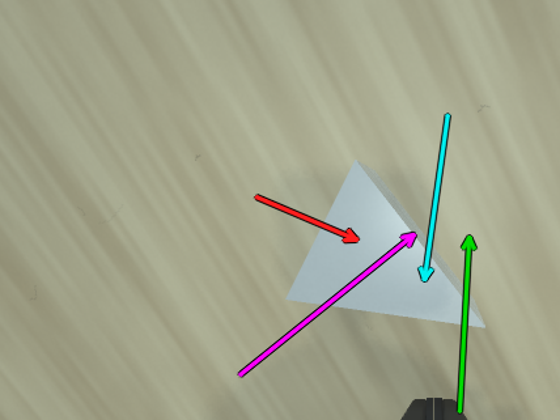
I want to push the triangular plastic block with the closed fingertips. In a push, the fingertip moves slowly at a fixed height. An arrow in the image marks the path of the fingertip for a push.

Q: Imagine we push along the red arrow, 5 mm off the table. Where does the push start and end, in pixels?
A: From [256, 197] to [356, 239]

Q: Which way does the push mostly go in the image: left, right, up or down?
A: right

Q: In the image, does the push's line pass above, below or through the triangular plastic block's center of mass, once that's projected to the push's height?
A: Through it

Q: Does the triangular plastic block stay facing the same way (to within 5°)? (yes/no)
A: yes
